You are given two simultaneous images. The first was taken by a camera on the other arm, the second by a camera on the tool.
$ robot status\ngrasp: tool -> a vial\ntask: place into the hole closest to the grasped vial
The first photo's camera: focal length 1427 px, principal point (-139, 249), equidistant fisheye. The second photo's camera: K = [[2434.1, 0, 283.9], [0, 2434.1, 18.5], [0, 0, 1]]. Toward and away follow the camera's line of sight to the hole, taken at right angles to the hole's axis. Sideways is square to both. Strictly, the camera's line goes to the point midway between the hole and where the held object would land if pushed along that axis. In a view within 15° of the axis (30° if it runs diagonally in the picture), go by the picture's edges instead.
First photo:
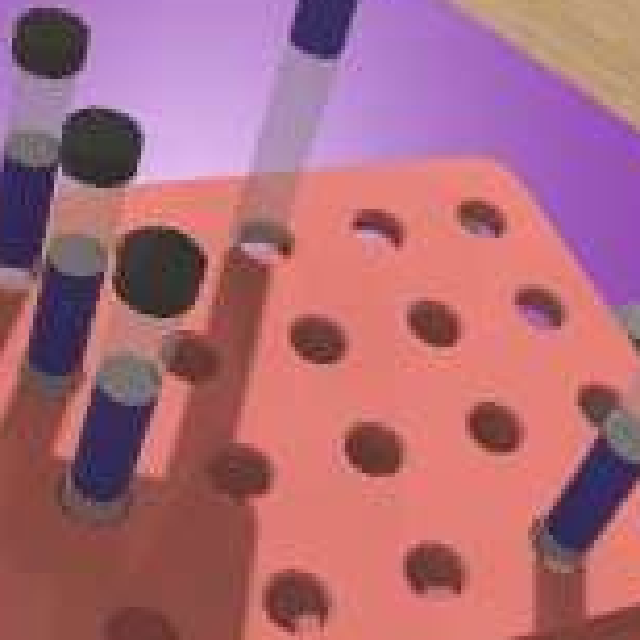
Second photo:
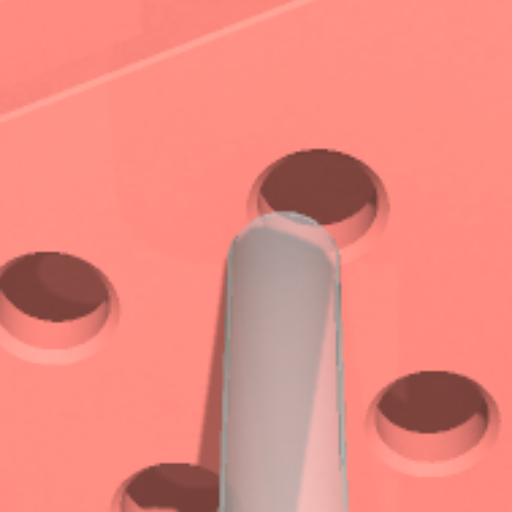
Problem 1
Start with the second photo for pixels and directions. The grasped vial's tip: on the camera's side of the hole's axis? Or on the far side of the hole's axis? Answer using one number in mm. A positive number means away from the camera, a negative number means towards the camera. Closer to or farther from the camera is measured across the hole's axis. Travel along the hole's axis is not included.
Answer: +3.0

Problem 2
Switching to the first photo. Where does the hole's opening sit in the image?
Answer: (266, 241)

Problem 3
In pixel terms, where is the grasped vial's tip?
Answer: (253, 241)

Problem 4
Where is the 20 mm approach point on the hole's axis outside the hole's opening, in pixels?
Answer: (294, 156)

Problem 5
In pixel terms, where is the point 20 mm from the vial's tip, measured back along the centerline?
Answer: (281, 155)

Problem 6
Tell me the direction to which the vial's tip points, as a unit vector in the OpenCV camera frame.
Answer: [-0.06, 0.72, 0.69]

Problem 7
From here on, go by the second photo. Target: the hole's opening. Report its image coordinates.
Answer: (317, 209)

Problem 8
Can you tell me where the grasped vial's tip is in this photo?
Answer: (283, 253)

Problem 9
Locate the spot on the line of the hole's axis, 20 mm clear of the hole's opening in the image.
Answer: (321, 361)

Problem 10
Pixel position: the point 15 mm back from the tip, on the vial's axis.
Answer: (283, 368)

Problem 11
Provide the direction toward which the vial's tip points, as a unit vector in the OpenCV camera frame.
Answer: [0.00, -0.49, 0.87]

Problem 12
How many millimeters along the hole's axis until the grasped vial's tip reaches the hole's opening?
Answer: 1.9 mm

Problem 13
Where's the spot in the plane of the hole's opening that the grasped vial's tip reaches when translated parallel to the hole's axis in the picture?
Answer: (283, 240)

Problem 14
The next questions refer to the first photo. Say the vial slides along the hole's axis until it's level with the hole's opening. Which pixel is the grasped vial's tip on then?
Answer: (251, 249)
